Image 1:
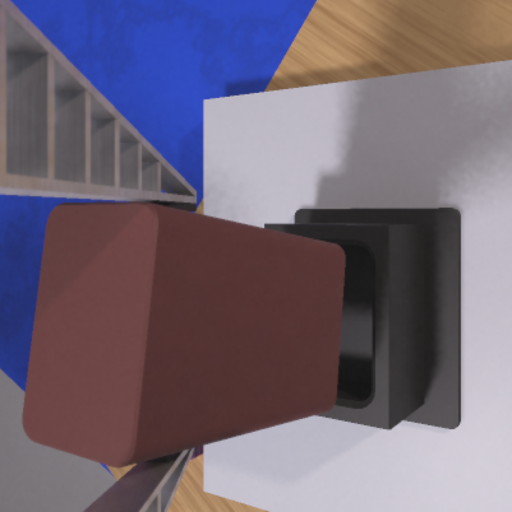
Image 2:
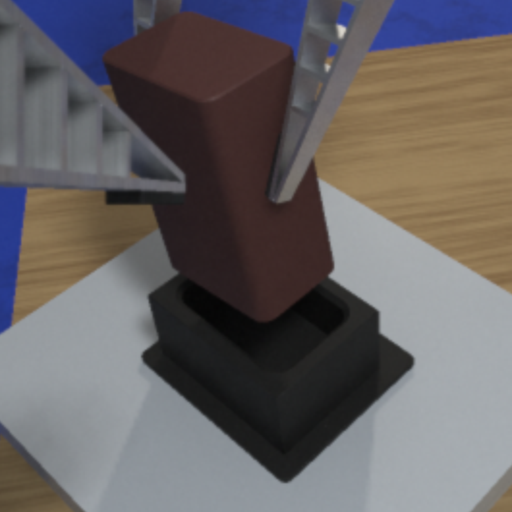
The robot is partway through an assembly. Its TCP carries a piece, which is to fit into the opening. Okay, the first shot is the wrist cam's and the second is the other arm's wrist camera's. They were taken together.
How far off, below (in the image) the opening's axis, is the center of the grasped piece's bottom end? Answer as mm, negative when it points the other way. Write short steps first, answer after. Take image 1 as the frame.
Tip at (293, 322), opening at (322, 320)
Gap along the axis ≈ 17.7 mm
Pushed straight in, it lands at (321, 315)
Its miss has a component of 6.0 px up in the image
Scale that way ≈ 2.95 px/mm
Offset = 6.0 / 2.95 = 2.0 mm
=> -2.0
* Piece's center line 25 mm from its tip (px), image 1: (247, 323)
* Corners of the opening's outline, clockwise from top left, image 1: (279, 243), (369, 245), (369, 405), (279, 389)
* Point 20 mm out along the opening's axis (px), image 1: (291, 330)
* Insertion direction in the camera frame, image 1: [0.52, 0.00, 0.85]
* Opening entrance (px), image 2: (261, 302)
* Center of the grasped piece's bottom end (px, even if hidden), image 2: (251, 265)
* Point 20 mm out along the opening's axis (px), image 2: (256, 263)
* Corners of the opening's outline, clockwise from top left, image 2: (174, 293), (247, 240), (350, 311), (277, 373)
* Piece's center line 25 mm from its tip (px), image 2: (236, 208)
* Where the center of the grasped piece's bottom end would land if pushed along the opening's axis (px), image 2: (256, 300)
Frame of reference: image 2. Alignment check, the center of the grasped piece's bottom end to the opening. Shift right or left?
Right
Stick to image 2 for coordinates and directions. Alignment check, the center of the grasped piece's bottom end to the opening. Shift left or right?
Right
